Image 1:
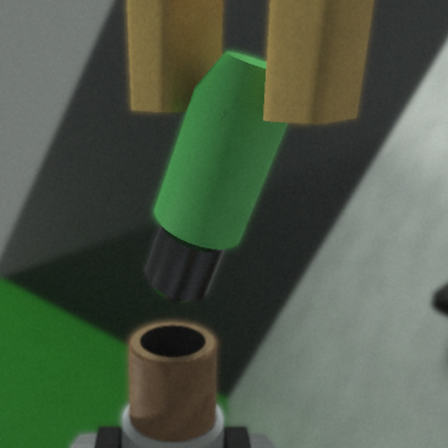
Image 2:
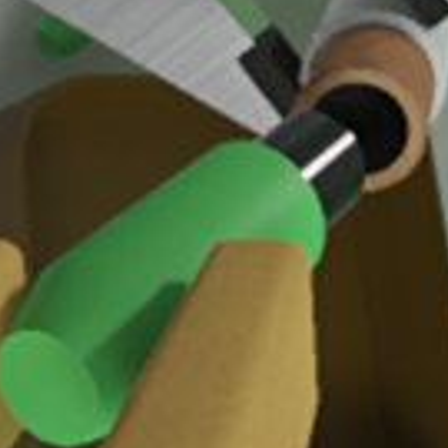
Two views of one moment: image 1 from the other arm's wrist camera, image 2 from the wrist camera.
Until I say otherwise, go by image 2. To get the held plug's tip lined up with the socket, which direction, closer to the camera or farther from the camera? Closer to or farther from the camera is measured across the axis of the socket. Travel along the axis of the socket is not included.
farther
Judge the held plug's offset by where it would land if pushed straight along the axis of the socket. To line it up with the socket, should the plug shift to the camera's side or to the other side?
the other side
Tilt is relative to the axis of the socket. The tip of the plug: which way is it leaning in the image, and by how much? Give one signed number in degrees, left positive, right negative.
-20°
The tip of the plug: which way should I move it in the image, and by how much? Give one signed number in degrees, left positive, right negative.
20°
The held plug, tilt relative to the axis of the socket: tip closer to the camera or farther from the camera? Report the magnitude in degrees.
8 degrees closer
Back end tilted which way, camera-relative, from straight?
Away from the camera.
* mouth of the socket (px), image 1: (172, 340)
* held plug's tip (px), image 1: (173, 287)
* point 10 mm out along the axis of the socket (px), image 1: (172, 291)
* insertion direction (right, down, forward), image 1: [0.00, 0.99, 0.12]
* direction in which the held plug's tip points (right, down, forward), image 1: [-0.30, 0.90, 0.32]
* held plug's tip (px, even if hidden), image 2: (325, 155)
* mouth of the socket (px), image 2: (358, 129)
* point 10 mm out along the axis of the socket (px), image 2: (347, 166)
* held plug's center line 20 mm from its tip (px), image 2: (221, 242)
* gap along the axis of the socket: 12.1 mm
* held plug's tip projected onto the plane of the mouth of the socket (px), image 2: (341, 112)
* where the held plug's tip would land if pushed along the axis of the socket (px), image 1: (173, 348)
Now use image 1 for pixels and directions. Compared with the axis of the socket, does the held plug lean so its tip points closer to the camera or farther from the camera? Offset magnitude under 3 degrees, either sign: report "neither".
farther
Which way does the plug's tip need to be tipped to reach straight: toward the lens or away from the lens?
Toward the lens, by 13°.
